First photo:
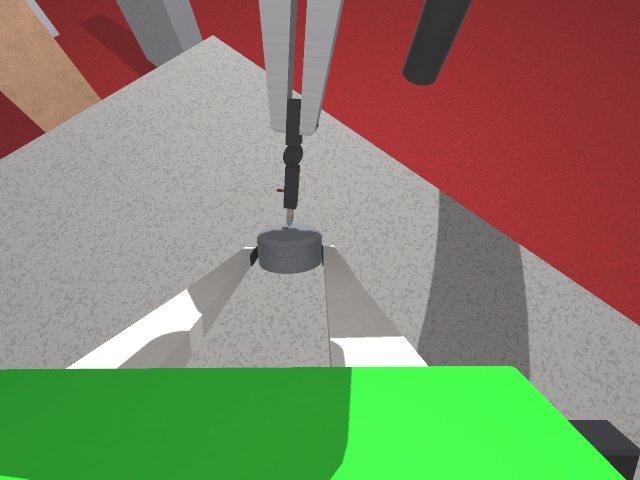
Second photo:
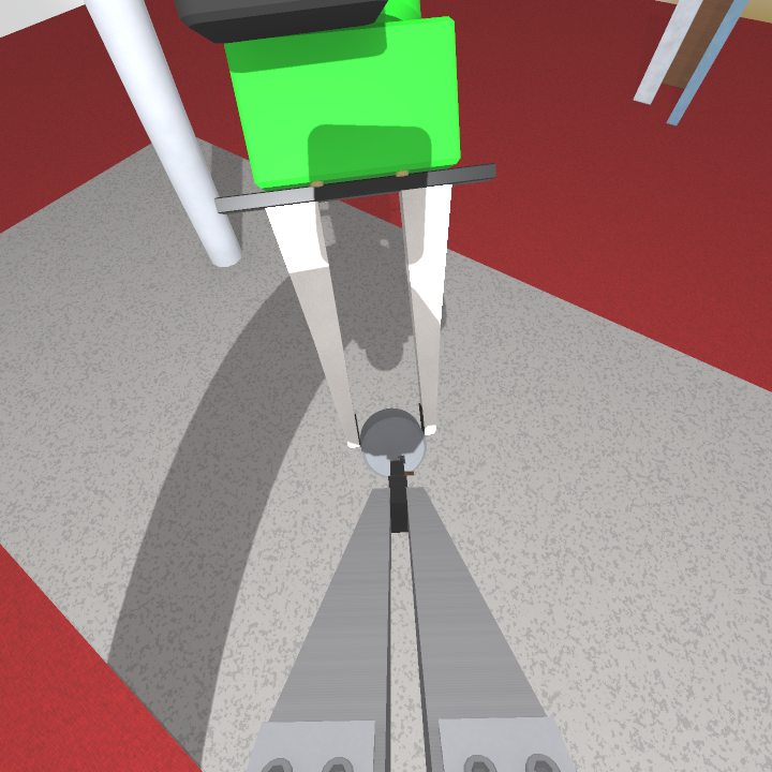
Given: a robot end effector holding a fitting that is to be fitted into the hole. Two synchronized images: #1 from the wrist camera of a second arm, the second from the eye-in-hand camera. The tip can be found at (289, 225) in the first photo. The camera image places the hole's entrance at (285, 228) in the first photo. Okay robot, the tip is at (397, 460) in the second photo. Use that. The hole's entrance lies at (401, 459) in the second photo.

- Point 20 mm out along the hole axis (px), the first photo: (283, 192)
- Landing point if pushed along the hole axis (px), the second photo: (396, 458)
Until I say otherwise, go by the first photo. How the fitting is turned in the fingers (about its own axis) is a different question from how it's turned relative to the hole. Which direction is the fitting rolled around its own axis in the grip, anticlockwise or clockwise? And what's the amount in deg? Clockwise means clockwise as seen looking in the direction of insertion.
Unclear from this view: probably between 16° clockwise and 19° anticlockwise. I'd look again from closer, or from another side.
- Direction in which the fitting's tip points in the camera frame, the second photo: [0.02, -0.15, 0.99]
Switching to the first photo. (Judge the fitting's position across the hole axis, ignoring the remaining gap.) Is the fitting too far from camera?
No
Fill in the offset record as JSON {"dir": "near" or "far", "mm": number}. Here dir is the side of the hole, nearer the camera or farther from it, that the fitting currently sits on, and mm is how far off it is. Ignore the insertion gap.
{"dir": "near", "mm": 2}
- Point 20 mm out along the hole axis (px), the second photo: (407, 478)
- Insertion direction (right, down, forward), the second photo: [-0.11, -0.26, 0.96]
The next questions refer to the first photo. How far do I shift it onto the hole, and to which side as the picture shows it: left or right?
2 mm to the left
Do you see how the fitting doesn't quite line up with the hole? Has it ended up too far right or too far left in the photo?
It's ended up too far right.
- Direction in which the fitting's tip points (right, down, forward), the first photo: [-0.08, 0.89, 0.46]
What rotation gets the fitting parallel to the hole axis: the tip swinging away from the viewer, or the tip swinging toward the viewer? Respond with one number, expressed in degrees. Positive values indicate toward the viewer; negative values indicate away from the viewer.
8
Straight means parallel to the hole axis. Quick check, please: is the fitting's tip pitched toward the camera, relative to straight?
No
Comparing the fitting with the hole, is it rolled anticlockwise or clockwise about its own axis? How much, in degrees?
Hard to tell from this view: probably between 33° clockwise and 1° anticlockwise. A closer look or another angle would help.
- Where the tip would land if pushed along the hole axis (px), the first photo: (289, 228)
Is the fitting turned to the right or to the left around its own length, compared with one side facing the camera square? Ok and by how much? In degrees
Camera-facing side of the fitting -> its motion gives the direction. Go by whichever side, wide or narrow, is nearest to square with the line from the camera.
Hard to tell from this view: probably between 36° left and 24° right. I'd look again from closer, or from another side.
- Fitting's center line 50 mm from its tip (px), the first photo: (294, 130)
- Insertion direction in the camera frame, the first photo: [0.02, 0.94, 0.33]
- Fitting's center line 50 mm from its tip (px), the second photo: (398, 501)
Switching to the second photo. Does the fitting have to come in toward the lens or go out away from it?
out
